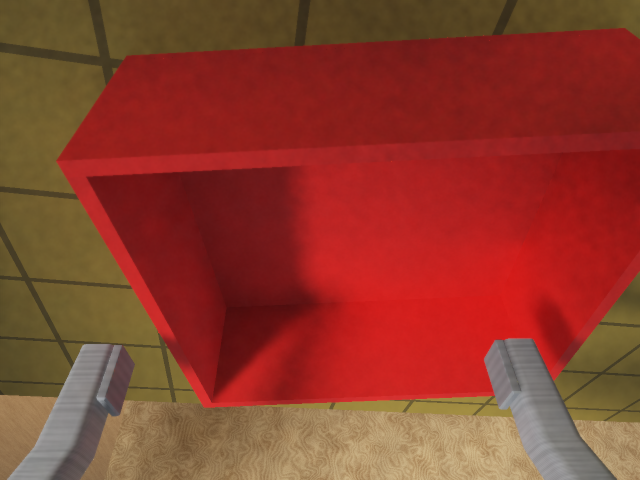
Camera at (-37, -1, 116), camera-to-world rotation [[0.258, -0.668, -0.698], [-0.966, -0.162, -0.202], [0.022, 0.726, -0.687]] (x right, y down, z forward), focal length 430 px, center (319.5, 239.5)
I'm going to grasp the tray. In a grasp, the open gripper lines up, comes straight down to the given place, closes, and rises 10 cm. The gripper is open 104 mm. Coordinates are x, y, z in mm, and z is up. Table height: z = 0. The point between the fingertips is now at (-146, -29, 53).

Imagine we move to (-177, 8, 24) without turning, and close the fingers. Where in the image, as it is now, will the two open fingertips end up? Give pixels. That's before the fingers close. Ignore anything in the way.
(49, 311) and (333, 308)

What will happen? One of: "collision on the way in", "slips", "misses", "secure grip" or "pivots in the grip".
secure grip
